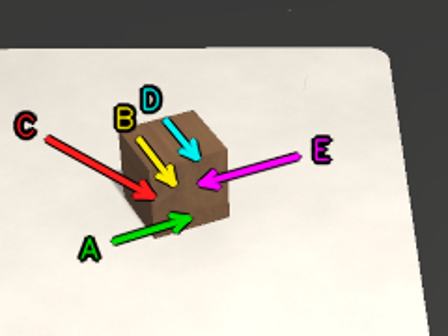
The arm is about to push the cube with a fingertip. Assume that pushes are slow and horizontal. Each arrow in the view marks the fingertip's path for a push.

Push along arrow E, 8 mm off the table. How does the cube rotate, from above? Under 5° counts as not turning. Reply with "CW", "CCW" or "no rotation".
no rotation
